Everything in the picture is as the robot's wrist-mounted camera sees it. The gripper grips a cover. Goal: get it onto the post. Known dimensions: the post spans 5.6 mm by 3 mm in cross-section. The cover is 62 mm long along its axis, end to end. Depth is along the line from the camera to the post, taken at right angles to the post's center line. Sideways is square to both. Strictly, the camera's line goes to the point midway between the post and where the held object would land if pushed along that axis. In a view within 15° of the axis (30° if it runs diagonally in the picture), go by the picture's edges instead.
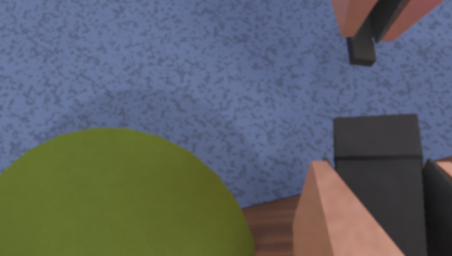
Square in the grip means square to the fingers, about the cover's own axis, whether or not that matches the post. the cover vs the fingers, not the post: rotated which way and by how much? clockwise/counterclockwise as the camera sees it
counterclockwise, 24°
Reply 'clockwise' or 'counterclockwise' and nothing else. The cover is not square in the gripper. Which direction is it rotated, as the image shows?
counterclockwise
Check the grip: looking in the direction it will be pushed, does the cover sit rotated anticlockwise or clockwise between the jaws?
It sits rotated anticlockwise between the jaws.
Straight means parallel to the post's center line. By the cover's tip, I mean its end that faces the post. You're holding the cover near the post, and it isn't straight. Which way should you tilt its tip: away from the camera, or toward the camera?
toward
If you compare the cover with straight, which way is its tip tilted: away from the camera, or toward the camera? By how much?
Away from the camera, 11 degrees
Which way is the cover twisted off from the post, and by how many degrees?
Counterclockwise, 27°
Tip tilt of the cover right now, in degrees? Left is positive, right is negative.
-3°
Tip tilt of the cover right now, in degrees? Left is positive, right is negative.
-3°
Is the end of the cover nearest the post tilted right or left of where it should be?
right
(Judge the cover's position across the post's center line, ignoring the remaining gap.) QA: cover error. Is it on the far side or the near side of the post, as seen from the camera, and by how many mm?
Near side, 8.6 mm
